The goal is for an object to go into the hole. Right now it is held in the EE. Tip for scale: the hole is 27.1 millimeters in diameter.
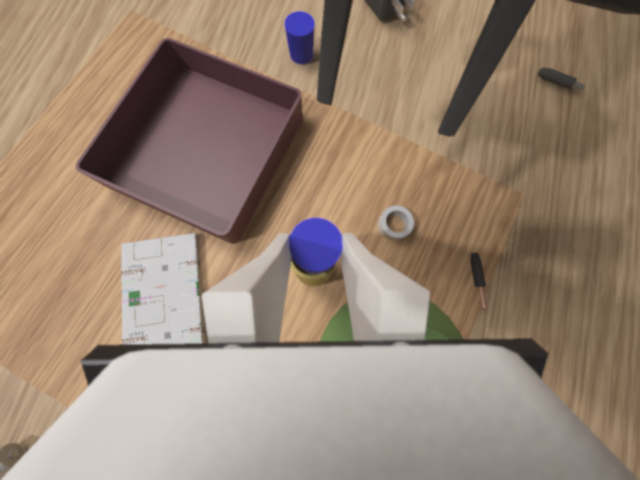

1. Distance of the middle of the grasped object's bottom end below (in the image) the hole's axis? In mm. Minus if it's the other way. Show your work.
Lower end at (316, 254), hole at (312, 253)
Gap along the axis ≈ 0.2 mm
Pushed straight in, it lands at (316, 254)
Its miss has a component of 0.7 px down in the image
Scale that way ≈ 1.59 px/mm
Offset = 0.7 / 1.59 = 0.4 mm
Final answer: +0.4
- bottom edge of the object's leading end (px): (316, 273)
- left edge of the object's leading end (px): (297, 254)
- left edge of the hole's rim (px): (290, 253)
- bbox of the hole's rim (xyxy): [290, 232, 334, 275]
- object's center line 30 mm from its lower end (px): (315, 245)
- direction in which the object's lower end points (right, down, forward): [-0.01, 0.21, 0.98]
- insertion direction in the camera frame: [-0.01, 0.22, 0.98]
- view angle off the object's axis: 9°
